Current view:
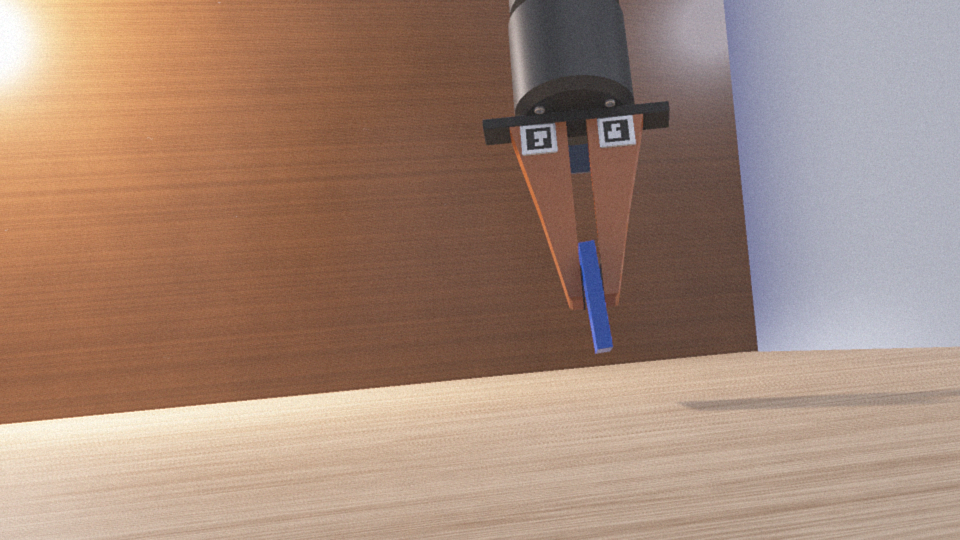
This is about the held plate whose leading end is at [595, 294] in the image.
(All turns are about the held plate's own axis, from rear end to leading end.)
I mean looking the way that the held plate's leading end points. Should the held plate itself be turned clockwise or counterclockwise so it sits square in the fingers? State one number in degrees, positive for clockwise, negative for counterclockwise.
-5
